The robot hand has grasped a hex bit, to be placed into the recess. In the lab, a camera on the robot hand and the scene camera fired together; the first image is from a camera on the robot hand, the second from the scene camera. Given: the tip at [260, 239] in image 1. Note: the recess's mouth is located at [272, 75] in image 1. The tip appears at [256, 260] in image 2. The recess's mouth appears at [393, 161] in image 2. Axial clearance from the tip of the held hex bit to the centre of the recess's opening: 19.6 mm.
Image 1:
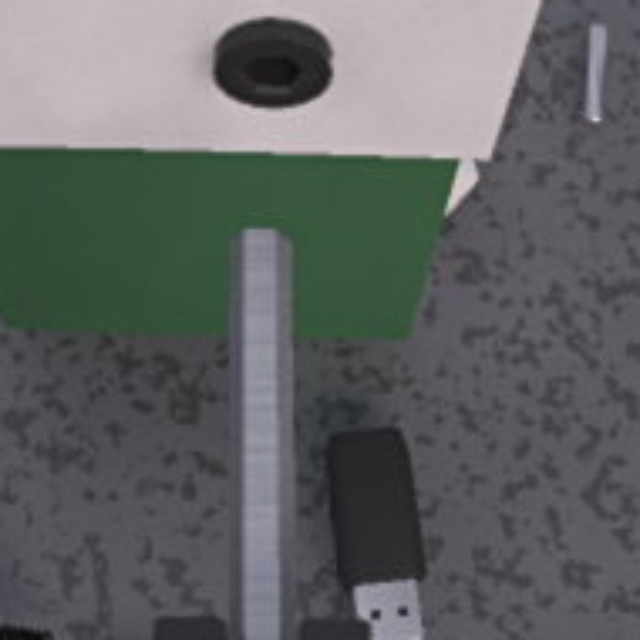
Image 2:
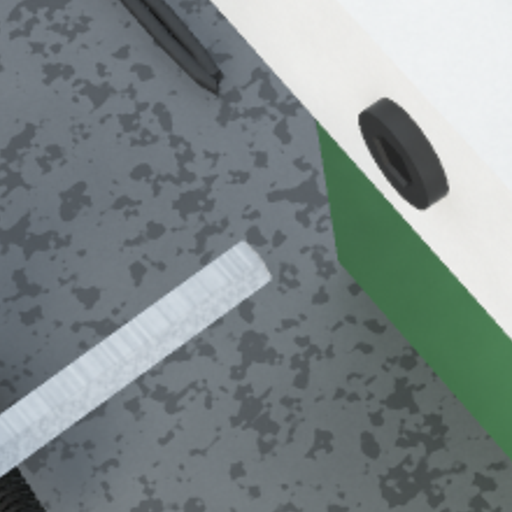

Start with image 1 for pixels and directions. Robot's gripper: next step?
Shift the hex bit 0.8 mm right and 3.1 mm to the near side. Then guide it straight in.
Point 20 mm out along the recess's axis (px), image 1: [268, 228]
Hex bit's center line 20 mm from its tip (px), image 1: [261, 415]
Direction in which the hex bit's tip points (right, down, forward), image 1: [-0.03, -0.90, 0.44]
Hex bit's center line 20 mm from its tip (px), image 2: [119, 359]
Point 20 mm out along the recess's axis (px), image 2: [255, 253]
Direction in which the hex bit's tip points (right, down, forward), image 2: [0.77, -0.60, 0.23]
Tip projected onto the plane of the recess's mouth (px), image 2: [390, 170]
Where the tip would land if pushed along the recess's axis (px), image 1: [265, 90]
